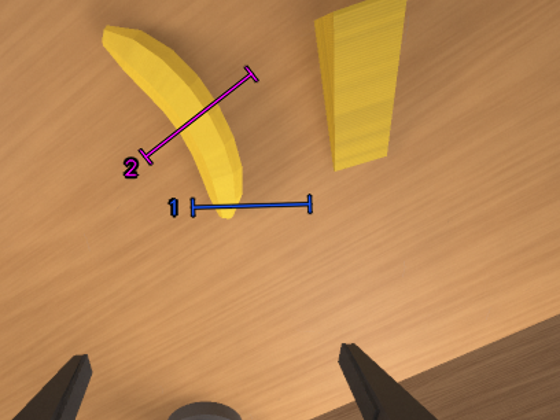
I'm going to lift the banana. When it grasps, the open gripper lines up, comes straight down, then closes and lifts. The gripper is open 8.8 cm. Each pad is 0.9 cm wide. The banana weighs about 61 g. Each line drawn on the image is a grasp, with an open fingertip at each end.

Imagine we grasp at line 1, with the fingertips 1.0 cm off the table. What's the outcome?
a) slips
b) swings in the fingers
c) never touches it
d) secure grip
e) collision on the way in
a
